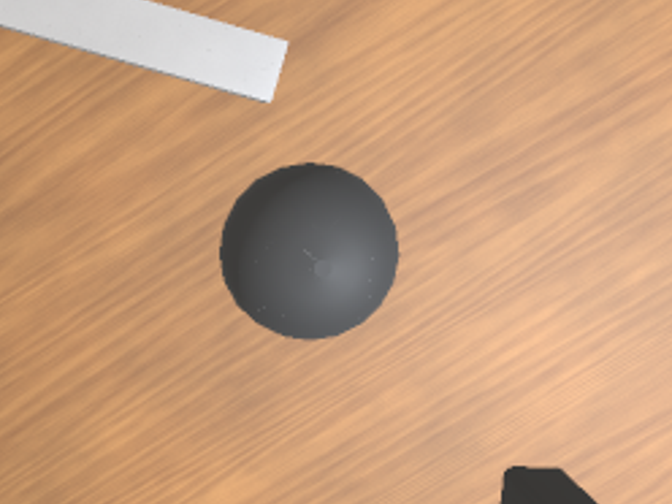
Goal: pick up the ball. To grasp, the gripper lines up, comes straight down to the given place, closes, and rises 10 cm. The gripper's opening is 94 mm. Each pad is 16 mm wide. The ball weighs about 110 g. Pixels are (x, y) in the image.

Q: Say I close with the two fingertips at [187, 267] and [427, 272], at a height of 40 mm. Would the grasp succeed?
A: Yes
